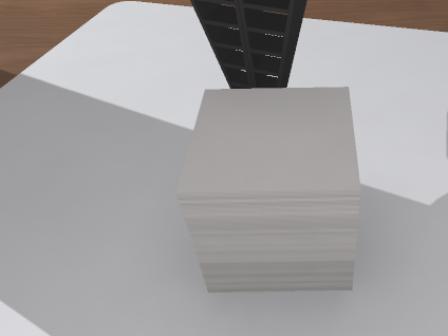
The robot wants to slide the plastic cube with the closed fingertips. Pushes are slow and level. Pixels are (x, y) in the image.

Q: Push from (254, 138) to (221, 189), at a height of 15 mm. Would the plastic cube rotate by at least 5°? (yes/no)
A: yes
